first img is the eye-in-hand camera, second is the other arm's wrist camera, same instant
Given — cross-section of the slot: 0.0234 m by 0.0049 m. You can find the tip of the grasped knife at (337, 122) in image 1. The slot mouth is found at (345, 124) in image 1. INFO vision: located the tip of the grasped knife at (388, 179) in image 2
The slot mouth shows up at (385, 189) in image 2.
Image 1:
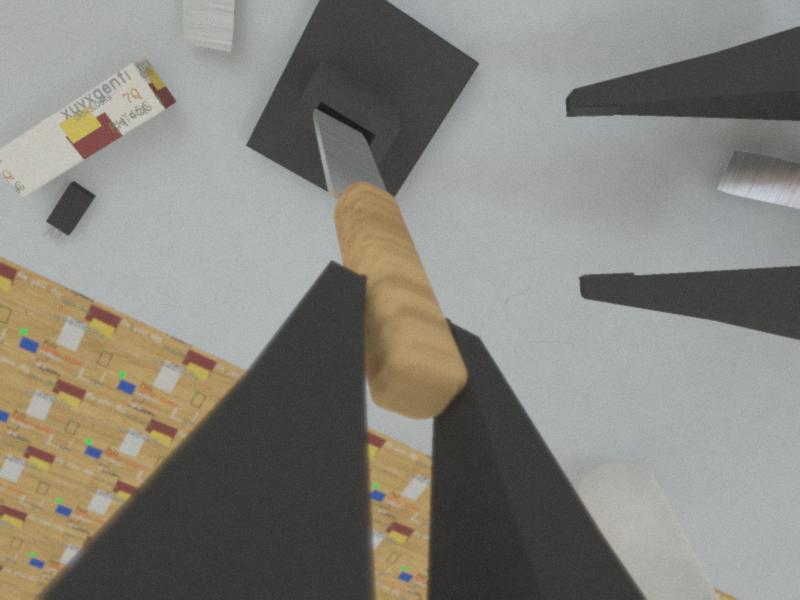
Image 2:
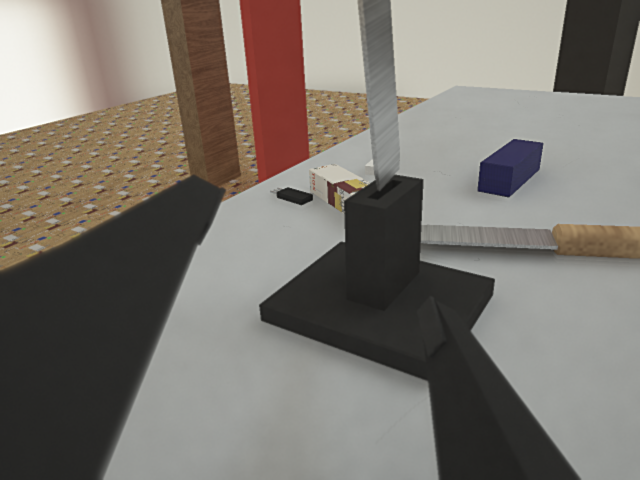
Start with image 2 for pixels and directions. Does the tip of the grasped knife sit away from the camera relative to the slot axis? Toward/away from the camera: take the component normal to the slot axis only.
Yes
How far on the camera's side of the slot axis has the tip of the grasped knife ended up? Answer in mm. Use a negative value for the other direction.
-2.6
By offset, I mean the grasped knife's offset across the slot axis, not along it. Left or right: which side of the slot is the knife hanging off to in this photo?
right
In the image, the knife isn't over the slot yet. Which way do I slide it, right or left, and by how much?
Left, 1.3 mm
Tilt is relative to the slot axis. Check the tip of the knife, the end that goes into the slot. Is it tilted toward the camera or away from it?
Away from it
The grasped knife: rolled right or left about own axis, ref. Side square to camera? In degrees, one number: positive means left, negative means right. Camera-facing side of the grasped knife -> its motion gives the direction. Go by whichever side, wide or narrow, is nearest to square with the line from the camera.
+28
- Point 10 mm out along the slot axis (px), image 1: (344, 130)
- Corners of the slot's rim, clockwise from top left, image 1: (320, 101), (376, 135), (369, 146), (314, 113)
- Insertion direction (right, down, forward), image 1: [-0.03, -0.46, 0.89]
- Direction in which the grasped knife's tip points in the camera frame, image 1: [-0.18, -0.54, 0.82]
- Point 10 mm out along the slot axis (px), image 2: (385, 166)
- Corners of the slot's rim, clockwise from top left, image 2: (366, 197), (392, 179), (402, 181), (377, 199)
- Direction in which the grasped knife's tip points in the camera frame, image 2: [0.14, 0.80, 0.58]
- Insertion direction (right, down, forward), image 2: [0.04, 0.89, 0.46]
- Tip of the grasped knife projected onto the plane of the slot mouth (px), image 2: (388, 187)
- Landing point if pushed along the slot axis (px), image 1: (338, 120)
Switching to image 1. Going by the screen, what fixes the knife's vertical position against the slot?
Bring it lower
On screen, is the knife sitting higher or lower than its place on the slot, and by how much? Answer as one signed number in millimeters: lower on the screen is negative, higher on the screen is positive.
+1.5 mm
